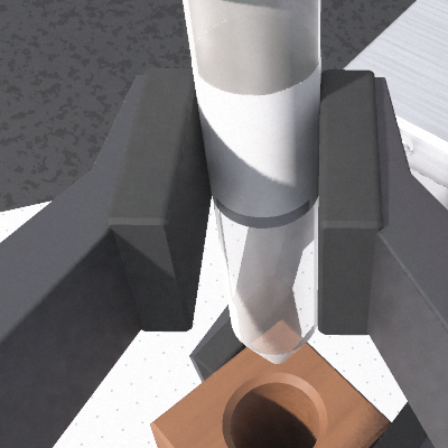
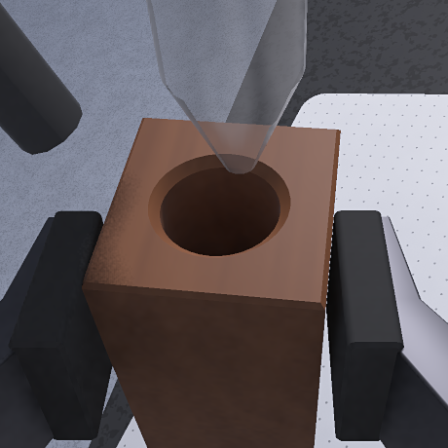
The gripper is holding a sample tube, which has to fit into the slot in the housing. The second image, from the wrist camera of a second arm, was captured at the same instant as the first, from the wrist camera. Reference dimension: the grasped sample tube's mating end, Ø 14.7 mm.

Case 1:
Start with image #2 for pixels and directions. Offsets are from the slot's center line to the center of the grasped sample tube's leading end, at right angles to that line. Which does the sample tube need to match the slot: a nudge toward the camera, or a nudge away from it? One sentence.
It needs a nudge away from the camera.
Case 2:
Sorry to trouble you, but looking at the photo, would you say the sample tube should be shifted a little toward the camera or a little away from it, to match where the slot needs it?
away
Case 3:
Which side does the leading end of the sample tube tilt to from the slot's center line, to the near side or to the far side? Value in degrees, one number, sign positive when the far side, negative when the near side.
-1
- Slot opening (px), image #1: (274, 420)
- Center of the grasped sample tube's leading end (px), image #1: (277, 354)
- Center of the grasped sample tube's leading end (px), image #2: (240, 163)
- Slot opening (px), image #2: (219, 202)
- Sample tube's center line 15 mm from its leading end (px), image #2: (231, 46)
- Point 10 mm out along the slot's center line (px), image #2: (212, 145)
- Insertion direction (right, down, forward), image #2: [0.03, 0.60, 0.80]
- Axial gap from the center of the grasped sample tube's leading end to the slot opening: 12.1 mm
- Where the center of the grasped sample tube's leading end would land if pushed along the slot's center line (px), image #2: (245, 232)
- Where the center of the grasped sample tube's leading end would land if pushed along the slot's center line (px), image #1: (279, 387)
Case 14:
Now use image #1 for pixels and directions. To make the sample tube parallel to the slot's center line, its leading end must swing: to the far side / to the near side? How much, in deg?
Near side, 1°
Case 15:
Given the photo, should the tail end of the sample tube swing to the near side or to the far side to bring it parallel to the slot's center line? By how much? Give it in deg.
Far side, 1°
